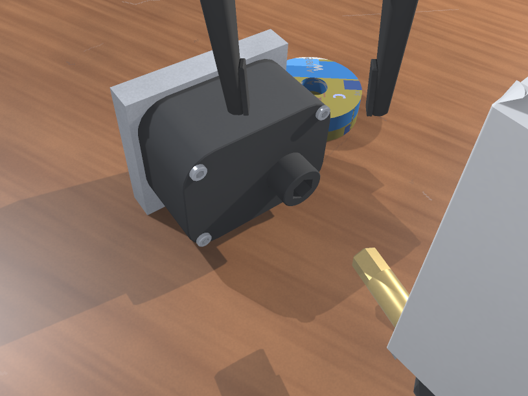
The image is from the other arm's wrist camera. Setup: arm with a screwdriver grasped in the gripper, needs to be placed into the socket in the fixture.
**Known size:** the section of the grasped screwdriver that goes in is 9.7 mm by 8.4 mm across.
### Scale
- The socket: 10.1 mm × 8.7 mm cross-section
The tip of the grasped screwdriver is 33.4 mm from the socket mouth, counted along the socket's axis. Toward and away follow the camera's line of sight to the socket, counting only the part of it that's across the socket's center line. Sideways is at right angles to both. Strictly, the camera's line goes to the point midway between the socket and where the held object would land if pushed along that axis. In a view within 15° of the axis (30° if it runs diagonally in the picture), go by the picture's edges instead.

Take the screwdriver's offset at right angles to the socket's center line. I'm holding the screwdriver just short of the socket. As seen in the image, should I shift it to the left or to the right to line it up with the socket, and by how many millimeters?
To the right, 1 mm
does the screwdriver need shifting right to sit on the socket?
yes
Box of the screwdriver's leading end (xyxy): [352, 247, 372, 262]
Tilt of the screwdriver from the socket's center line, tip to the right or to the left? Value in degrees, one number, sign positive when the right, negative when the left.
8.1
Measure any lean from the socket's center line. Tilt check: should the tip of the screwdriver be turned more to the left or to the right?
left
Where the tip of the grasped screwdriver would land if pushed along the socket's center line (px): (300, 191)
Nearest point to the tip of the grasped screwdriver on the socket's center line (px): (365, 252)
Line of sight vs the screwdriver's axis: 66.5°
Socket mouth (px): (302, 188)
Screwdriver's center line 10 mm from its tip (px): (379, 278)
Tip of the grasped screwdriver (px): (362, 255)
